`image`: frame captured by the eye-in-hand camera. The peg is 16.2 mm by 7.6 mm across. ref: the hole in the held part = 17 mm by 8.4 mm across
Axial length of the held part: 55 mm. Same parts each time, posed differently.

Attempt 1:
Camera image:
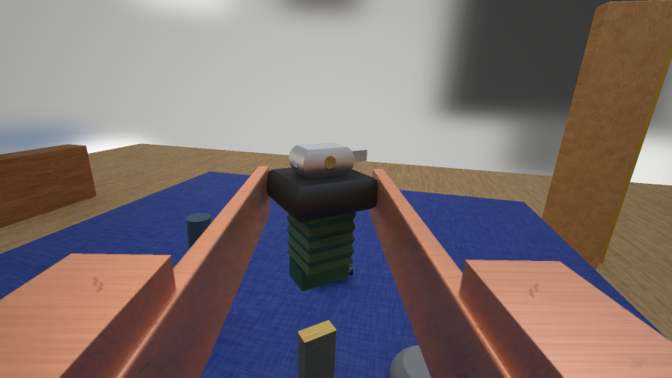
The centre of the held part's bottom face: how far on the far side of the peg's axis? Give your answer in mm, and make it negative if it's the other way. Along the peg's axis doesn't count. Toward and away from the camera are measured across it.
0.3
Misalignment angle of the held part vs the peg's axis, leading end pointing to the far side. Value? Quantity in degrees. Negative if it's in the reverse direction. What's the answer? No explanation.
0
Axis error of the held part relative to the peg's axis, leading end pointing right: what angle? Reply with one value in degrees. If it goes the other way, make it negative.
0
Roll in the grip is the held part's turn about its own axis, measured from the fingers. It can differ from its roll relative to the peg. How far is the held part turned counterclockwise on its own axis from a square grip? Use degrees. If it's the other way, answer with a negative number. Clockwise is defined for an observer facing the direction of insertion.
28
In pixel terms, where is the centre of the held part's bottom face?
[319, 276]
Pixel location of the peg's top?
[317, 330]

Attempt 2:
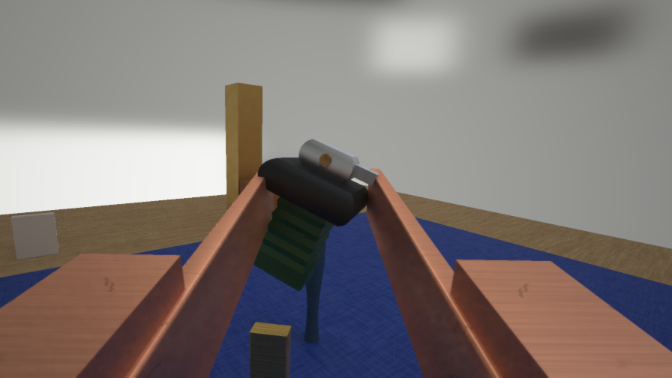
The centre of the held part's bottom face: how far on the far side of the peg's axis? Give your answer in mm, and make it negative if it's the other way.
-0.9
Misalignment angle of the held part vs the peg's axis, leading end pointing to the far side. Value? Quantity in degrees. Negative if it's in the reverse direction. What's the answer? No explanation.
7
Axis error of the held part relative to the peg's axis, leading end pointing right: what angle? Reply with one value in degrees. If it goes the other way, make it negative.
-20
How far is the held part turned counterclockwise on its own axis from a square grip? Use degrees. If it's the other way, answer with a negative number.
-19
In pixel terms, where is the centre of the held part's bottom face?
[282, 272]
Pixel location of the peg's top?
[270, 329]

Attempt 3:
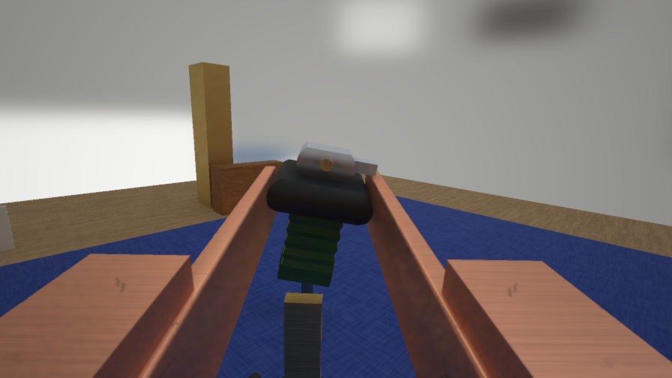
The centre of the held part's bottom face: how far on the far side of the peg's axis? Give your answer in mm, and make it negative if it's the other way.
1.6
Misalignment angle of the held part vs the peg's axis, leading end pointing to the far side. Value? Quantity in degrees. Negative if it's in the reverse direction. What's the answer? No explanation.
7
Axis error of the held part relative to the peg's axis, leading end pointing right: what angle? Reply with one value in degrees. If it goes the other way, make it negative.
-9
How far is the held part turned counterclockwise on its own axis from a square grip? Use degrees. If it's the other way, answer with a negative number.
-1
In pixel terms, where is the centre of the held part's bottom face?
[304, 273]
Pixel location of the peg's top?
[303, 298]
